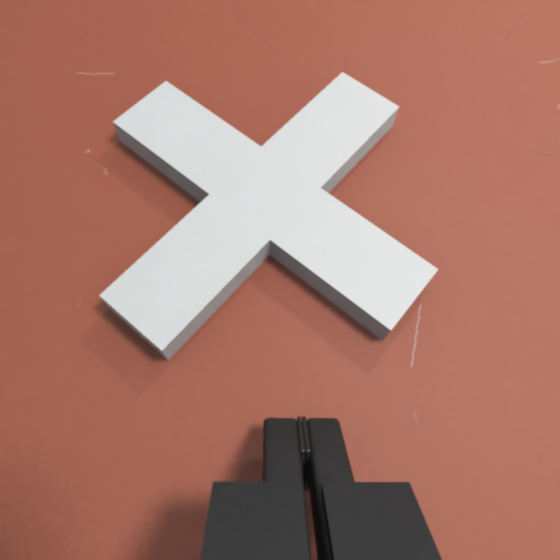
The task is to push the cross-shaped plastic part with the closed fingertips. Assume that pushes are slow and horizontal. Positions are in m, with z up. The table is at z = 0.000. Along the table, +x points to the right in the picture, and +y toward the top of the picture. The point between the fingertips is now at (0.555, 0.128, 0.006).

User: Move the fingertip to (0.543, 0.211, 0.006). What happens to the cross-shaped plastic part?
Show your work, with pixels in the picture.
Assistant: The push goes from (300, 435) to (265, 197).
In the picture, it goes mostly up.
The center of mass is at (265, 199).
The push's line passes through the center of mass.
Pushing up, through the center of mass, slides it with almost no turn.
Answer: It slides along with almost no turn.
